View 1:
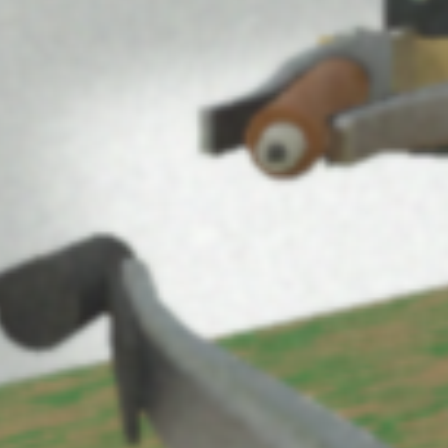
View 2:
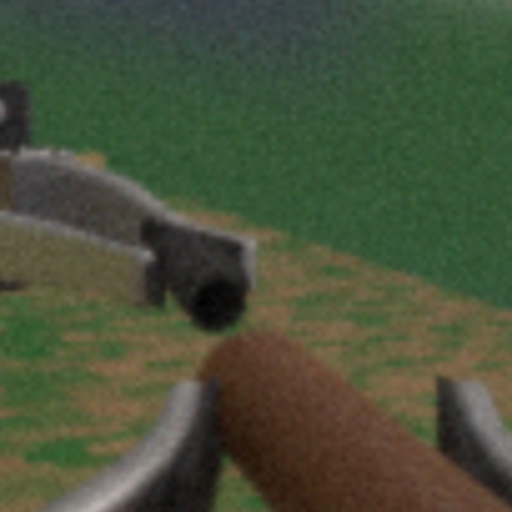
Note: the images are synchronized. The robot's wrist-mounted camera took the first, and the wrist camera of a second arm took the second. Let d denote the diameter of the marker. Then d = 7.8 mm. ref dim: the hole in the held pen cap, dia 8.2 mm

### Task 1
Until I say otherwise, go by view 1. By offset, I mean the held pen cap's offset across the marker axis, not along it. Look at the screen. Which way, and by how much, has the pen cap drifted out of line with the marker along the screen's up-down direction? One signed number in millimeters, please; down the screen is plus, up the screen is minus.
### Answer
+4.9 mm

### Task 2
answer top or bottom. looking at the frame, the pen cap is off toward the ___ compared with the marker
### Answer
bottom

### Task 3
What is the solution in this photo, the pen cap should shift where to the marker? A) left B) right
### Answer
B

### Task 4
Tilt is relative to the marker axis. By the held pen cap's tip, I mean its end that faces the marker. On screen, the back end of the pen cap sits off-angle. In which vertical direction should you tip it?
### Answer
Down
